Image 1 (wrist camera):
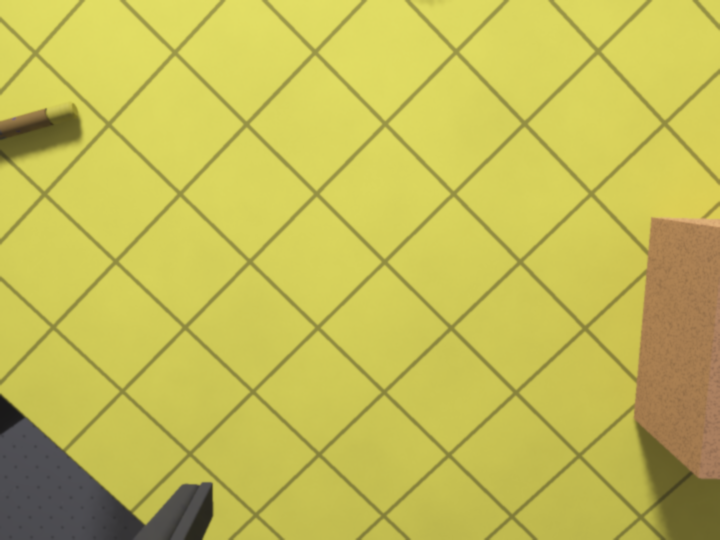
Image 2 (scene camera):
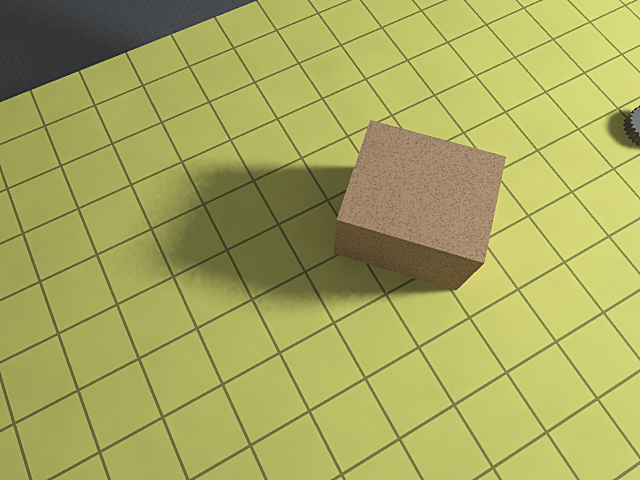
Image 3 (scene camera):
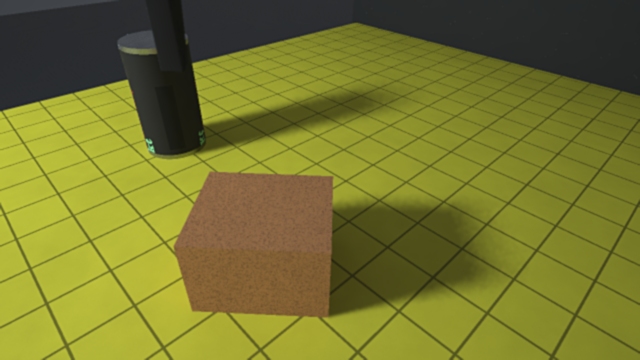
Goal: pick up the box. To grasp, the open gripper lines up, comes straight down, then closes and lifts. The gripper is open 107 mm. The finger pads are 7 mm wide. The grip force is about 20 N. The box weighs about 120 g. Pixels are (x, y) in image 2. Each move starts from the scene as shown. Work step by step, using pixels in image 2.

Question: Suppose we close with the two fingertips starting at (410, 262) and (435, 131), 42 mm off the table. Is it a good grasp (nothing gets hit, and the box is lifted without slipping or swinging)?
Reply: Way in: clear.
The fingers overlap it by 23 mm from their tips.
Width at the pads: 80 mm
Once gripped, the pads press on it head-on.
Weight: about 120 g
Center of mass: (414, 207), 4 mm horizontally from the middle of where it's gripped
The pads can hold that.
Answer: Yes

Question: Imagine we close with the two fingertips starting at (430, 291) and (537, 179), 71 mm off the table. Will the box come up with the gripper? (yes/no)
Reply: Way in: clear.
Between the pads: nothing. They close 7 mm short of it.
Answer: no

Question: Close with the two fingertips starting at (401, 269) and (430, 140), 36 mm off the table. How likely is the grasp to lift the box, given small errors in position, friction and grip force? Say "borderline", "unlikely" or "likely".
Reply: Way in: clear.
The fingers overlap it by 29 mm from their tips.
Width at the pads: 80 mm
Once gripped, the pads press on it head-on.
Weight: about 120 g
Center of mass: (414, 207), 2 mm horizontally from the middle of where it's gripped
The pads can hold that.
Answer: likely
